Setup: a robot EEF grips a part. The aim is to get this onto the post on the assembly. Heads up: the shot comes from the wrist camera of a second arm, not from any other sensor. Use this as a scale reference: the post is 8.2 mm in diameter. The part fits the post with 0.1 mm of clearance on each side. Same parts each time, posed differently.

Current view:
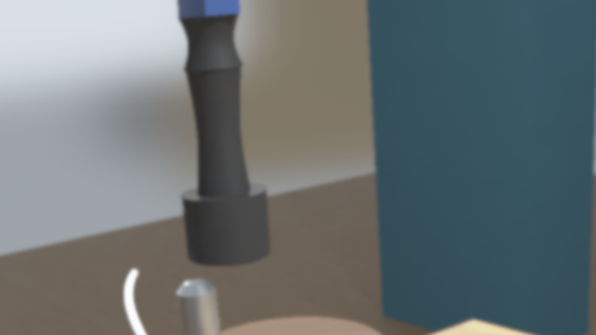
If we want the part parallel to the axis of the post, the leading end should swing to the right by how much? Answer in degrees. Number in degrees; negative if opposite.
+1
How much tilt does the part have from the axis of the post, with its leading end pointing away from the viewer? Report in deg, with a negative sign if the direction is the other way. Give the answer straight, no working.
+2
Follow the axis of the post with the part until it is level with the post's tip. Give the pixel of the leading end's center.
[230, 267]

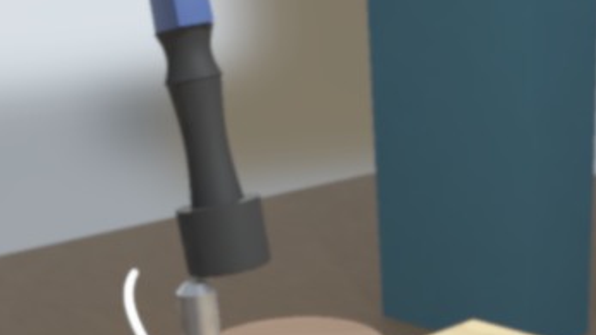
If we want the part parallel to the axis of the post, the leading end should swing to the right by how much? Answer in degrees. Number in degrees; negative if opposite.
-5
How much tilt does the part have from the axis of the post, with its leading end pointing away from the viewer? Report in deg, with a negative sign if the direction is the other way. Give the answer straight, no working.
-4
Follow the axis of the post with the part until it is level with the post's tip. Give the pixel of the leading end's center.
[230, 271]

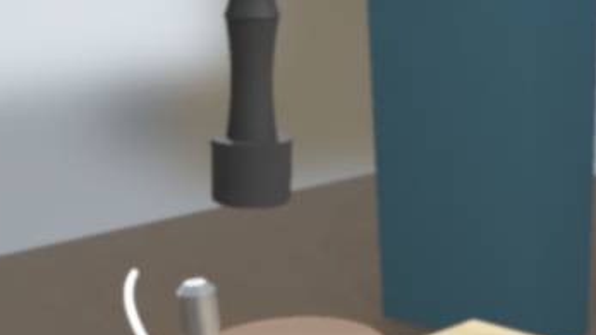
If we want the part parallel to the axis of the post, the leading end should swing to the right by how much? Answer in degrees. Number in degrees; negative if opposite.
+6
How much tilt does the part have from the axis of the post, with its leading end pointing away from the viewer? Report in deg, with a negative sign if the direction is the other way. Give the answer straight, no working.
+5
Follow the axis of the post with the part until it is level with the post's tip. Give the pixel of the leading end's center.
[256, 250]

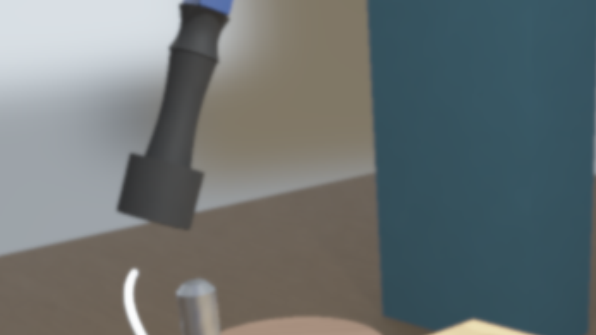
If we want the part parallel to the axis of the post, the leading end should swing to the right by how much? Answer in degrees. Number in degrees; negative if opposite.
+22
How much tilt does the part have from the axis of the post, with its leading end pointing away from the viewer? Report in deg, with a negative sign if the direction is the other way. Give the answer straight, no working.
-8
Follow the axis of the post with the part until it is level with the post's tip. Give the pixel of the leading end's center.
[157, 255]

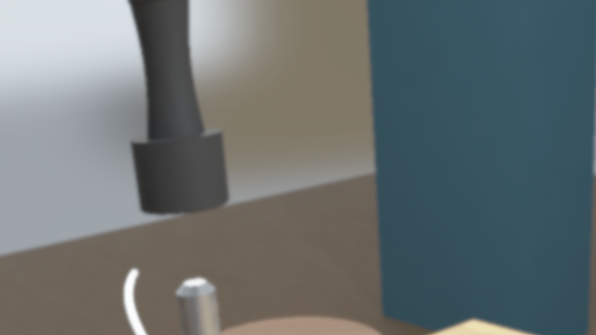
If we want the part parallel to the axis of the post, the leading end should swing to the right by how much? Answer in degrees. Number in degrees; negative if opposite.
0
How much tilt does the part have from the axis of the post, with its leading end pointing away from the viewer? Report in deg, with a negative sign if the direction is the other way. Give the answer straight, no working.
0
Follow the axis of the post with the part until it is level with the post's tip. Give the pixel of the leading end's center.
[194, 282]
